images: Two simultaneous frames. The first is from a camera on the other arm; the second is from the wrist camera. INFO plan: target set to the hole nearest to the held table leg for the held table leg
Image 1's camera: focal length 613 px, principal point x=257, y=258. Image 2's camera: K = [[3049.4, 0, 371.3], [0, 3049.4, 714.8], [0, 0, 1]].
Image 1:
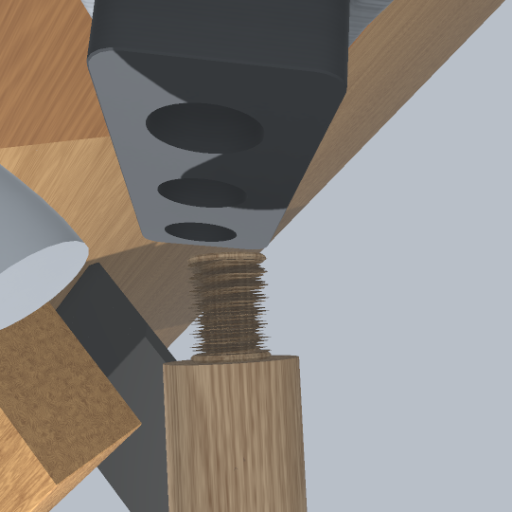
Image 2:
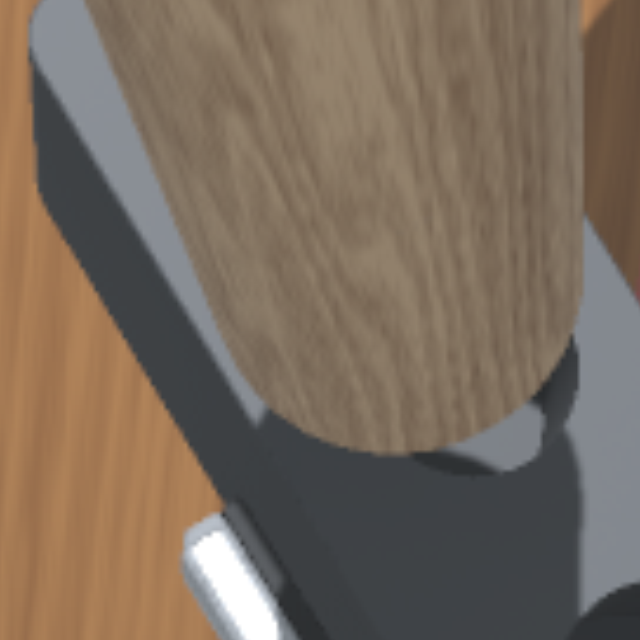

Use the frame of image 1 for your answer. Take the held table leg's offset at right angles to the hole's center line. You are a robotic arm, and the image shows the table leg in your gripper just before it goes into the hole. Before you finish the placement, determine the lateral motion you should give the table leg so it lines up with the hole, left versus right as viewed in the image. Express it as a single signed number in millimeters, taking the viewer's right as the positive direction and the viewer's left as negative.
-5.6 mm
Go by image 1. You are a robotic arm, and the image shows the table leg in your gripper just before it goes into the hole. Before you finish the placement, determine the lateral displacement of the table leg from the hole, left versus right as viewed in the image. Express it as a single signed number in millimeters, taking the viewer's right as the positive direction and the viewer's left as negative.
+5.6 mm
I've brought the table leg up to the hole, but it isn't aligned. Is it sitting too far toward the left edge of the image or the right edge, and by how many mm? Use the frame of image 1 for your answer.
The right edge, 5.6 mm
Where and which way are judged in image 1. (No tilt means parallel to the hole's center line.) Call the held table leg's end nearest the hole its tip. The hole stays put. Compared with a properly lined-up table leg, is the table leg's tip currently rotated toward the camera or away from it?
The tip is rotated 6° toward the camera.
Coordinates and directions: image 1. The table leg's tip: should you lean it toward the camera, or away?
away
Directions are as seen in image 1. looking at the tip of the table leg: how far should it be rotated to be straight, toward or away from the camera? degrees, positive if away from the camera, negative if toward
+6°
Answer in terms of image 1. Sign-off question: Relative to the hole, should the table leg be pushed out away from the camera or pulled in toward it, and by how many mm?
In toward the camera, 2.4 mm
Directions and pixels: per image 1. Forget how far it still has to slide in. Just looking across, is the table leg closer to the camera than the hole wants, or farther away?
farther away
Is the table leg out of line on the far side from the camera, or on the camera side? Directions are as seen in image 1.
On the far side from the camera, 2.4 mm.
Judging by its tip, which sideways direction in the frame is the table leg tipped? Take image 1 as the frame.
Left
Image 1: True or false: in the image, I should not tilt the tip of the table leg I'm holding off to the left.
True
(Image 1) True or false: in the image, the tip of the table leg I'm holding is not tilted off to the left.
False
